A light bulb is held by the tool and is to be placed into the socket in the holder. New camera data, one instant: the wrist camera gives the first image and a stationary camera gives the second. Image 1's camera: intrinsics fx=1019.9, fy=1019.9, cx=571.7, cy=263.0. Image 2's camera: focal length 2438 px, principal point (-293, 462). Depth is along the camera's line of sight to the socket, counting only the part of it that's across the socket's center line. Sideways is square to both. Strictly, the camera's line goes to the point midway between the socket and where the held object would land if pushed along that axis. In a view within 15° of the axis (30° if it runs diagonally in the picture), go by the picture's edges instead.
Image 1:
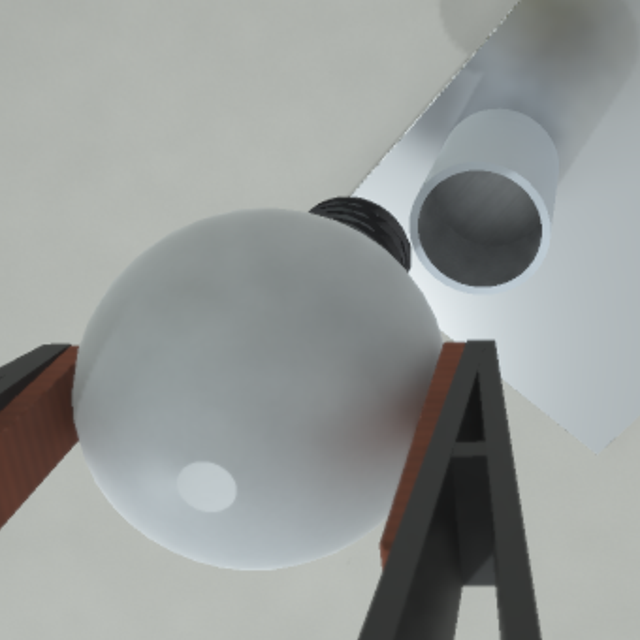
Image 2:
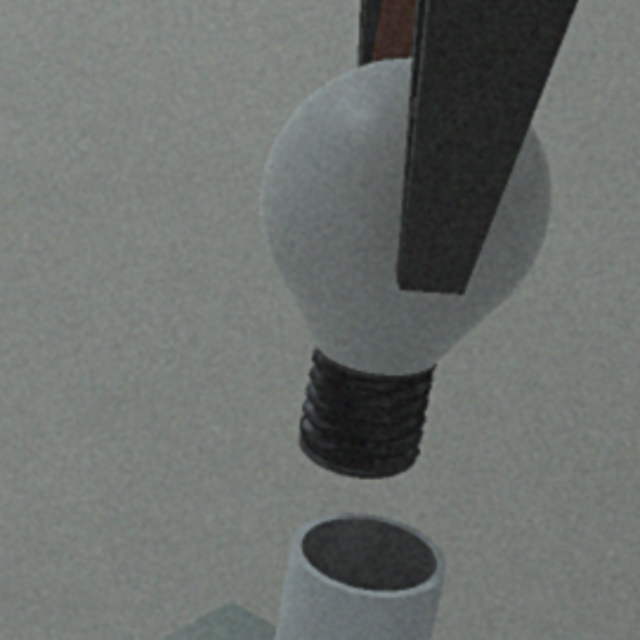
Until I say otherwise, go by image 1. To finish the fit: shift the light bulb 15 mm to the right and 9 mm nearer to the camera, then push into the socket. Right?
Yes. It's already straight, so go ahead.
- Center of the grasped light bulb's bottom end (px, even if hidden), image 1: (353, 250)
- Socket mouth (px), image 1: (479, 230)
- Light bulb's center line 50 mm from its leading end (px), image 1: (233, 443)
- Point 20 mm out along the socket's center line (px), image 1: (462, 284)
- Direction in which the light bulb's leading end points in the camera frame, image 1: [0.03, -0.38, 0.93]
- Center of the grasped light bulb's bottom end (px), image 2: (356, 450)
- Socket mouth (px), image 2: (368, 553)
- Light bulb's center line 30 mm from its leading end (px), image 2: (392, 259)
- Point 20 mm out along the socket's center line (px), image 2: (393, 427)
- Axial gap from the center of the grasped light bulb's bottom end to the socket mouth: 6 mm
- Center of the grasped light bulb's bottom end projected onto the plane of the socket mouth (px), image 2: (350, 486)
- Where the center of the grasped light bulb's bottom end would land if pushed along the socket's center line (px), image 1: (362, 235)
